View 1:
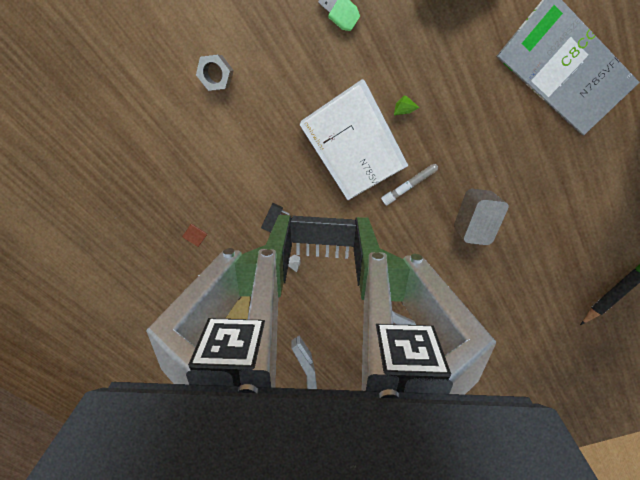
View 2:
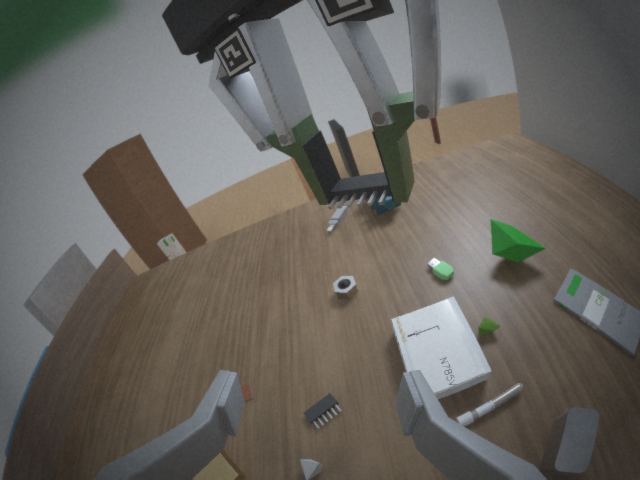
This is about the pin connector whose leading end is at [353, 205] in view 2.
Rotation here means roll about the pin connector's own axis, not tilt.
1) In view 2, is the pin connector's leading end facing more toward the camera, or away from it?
Toward
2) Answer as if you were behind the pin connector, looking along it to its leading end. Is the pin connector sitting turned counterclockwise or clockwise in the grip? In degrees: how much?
Clockwise, 4°
